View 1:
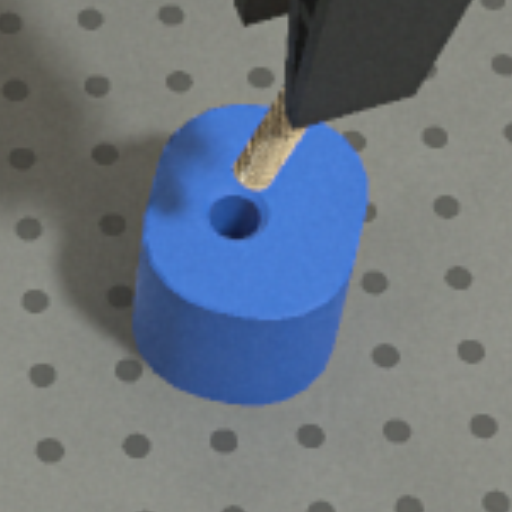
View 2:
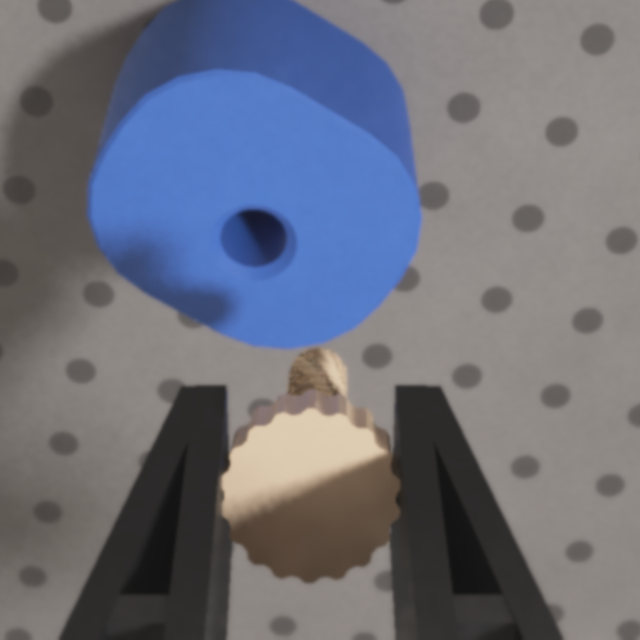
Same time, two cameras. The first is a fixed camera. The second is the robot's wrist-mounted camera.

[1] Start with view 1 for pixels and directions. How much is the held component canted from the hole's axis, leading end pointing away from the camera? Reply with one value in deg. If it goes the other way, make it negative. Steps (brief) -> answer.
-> Leading end at [251, 175]
10 mm back along its center line: [286, 121]
If it were straight, that would be at [259, 127]
The difference has a component of 13.6 px away from the camera
At about 7.18 px/mm, that's 13.6 / 7.18 = 1.9 mm
Its tail end leans asin(1.9 / 10) = 11° that way, so its leading end points toward the camera
Answer: -11

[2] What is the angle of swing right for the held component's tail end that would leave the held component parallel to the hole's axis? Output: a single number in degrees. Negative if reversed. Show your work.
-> Leading end at [251, 175]
10 mm back along its center line: [286, 121]
If it were straight, that would be at [259, 127]
The difference has a component of 25.7 px right
At about 8.72 px/mm, that's 25.7 / 8.72 = 2.9 mm
Its tail end leans asin(2.9 / 10) = 17° that way, so its leading end points left
Answer: -17

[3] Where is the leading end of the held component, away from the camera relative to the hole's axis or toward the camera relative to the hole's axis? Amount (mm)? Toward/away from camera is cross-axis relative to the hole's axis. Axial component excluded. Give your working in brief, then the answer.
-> View 1: leading end at [251, 175], hole at [235, 212]
View 2: leading end at [318, 374], hole at [253, 243]
Let g be the gap along the axis, d the offset away from view 1's camera, and s the offset to the right in view 1
s ≈ 1.1 mm
In view 1 it looks 4.7 mm out along the axis: 0.54 g + 0.84 d = 4.7
In view 2 it looks 10.9 mm out along the axis: 0.5 g - 0.37 d - 0.78 s = 10.9
Solving: g = 18.7 mm, d = -6.5 mm
Answer: 6.5 mm toward
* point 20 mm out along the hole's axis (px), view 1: [250, 122]
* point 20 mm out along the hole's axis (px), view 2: [245, 361]
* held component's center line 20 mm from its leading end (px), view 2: [313, 442]
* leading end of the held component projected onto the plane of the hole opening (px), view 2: [317, 263]
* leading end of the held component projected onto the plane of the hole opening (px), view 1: [236, 257]

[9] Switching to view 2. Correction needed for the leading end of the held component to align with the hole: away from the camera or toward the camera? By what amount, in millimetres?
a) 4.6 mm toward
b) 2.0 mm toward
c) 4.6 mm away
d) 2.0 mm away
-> b
